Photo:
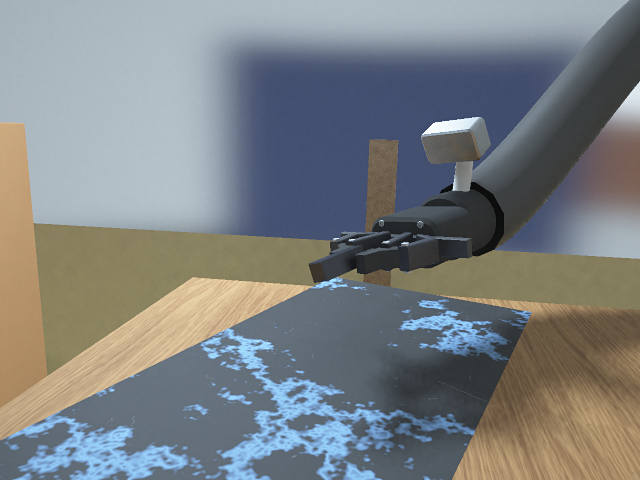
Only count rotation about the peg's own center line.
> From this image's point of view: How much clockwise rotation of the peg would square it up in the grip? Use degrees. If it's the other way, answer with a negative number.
+12
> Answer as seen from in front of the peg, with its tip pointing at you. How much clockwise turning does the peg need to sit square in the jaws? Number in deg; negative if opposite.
+12
